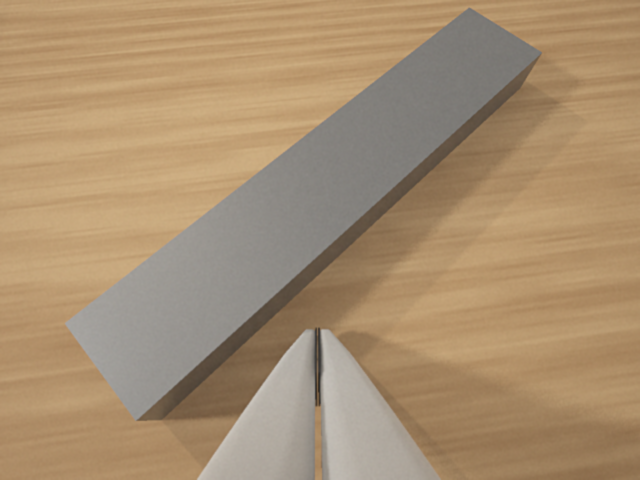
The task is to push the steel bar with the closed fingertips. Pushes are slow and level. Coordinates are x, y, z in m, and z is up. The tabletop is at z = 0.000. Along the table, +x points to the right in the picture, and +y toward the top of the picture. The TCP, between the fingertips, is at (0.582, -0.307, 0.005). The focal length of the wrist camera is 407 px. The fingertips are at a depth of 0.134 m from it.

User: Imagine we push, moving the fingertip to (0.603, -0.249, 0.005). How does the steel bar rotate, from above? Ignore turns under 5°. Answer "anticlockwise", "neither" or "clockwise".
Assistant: neither

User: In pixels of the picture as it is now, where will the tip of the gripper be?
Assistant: (371, 187)
